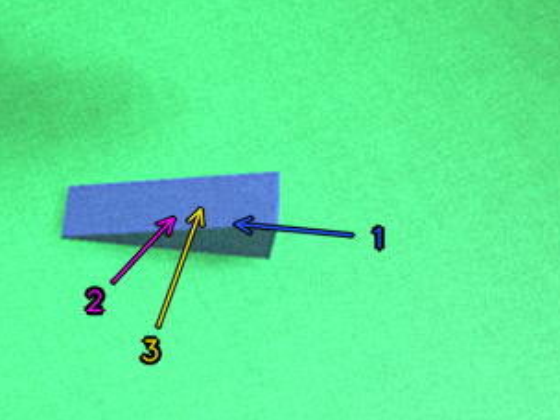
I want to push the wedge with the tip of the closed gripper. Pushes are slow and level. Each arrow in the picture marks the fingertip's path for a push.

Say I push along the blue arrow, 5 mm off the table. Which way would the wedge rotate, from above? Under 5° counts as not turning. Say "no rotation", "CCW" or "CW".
no rotation
